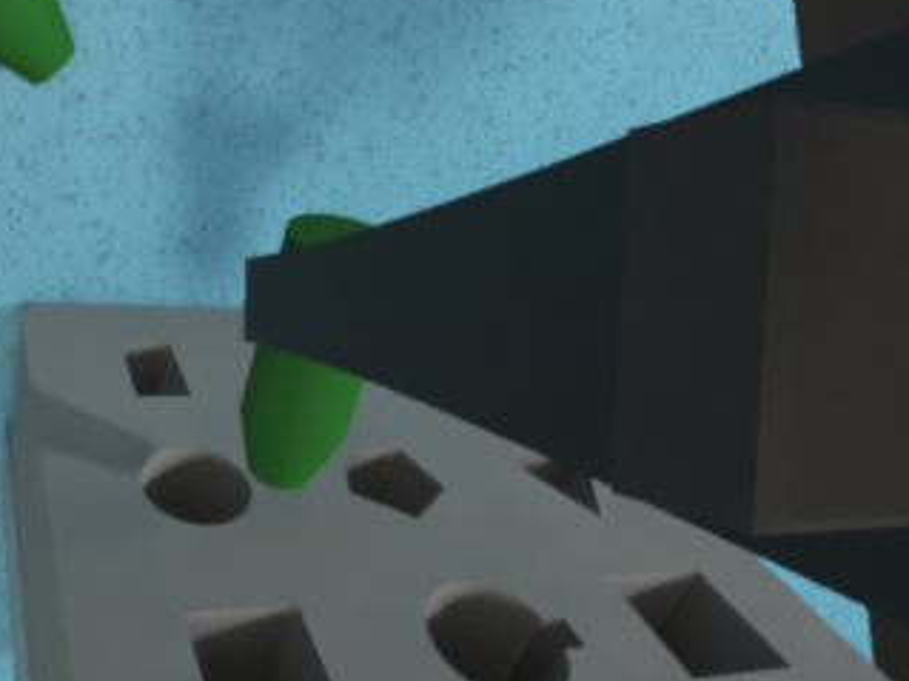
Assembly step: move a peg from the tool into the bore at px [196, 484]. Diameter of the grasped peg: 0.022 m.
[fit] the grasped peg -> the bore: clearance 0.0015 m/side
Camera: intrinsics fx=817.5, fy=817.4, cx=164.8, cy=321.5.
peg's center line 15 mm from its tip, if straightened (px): x=295, y=411
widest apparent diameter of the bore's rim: 114 px
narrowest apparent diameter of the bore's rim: 75 px
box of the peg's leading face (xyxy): [246, 447, 309, 490]
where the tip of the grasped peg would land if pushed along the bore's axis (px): x=266, y=506
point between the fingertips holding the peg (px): x=320, y=302
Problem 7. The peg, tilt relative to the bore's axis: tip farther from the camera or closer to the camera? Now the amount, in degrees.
0°
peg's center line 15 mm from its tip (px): x=295, y=411
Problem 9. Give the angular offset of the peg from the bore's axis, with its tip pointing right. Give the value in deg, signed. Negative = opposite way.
0
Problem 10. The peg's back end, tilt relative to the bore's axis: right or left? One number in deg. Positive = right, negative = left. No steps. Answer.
0
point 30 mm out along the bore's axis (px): x=222, y=371
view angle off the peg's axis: 52°
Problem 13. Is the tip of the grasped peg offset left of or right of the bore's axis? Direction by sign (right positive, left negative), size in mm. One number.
16
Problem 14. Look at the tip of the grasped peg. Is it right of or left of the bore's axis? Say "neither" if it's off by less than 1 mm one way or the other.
right
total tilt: 0°
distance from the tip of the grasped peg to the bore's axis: 16 mm
